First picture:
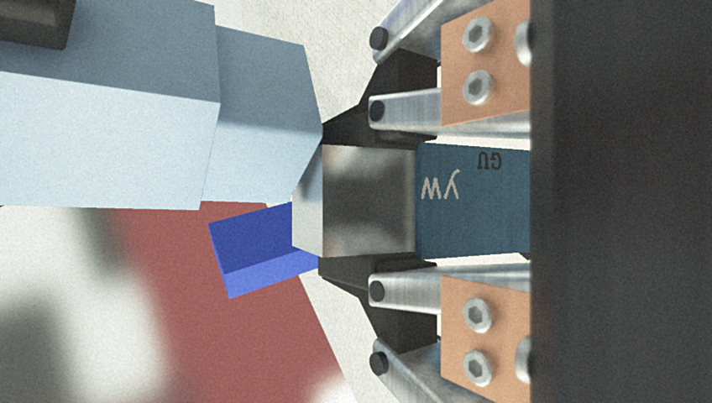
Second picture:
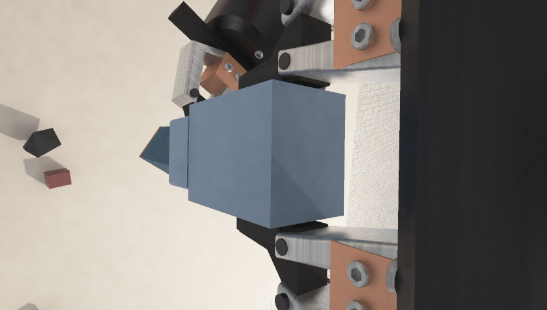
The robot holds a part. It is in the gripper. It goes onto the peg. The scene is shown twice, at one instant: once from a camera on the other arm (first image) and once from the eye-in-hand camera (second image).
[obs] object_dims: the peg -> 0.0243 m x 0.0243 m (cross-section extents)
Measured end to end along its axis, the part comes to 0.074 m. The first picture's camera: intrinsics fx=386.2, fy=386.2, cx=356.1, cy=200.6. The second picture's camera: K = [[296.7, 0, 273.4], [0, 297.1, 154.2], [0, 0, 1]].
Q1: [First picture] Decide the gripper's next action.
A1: Tilt the part's back end 2° down in the image and 3° farther from the camera, pivoting on its leading end. Twist it 32° clockwise, as seen from its back end. Move the part 18.1 mm down in the image and 7.1 mm closer to the camera. Then slide it straight on.
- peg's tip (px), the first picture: [305, 201]
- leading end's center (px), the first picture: [294, 127]
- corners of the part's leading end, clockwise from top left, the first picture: [303, 41], [325, 133], [286, 206], [273, 122]
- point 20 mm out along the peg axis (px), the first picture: [218, 201]
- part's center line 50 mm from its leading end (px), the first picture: [47, 95]
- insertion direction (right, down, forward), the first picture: [0.91, 0.00, 0.42]
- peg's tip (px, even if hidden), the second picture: [232, 163]
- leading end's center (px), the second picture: [200, 152]
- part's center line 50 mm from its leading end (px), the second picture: [261, 153]
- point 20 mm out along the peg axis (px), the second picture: [254, 167]
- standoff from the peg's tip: 1.3 mm
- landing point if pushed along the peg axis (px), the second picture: [199, 152]
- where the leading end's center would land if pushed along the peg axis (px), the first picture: [299, 127]

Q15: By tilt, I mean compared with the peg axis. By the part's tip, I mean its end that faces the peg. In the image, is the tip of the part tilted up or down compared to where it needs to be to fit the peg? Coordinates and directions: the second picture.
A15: down

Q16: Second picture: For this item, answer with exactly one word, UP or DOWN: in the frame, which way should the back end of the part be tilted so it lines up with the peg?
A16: DOWN

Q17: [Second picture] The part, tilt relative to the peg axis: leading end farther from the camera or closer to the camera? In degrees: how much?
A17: farther, 1°

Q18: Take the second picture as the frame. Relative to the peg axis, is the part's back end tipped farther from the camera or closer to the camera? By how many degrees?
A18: closer, 1°
